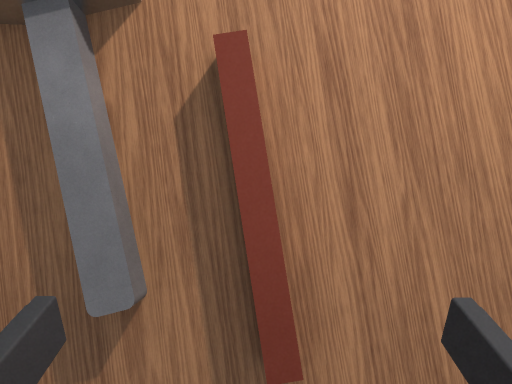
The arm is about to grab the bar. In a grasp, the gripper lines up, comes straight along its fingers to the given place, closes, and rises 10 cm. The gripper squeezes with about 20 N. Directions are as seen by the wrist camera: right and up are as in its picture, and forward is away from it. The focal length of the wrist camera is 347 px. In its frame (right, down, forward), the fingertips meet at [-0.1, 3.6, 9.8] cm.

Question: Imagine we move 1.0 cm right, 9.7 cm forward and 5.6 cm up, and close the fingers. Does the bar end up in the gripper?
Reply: Yes.

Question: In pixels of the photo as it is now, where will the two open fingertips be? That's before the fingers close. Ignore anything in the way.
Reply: [176, 155] and [369, 156]

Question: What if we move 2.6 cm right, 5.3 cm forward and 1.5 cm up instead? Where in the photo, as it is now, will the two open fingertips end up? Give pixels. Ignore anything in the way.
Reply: [189, 238] and [437, 239]
